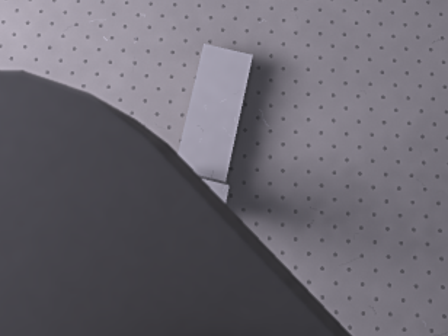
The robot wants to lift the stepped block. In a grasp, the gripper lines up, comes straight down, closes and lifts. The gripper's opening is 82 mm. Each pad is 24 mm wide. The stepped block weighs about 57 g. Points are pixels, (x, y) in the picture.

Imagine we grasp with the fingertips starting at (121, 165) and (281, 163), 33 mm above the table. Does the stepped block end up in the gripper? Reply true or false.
true
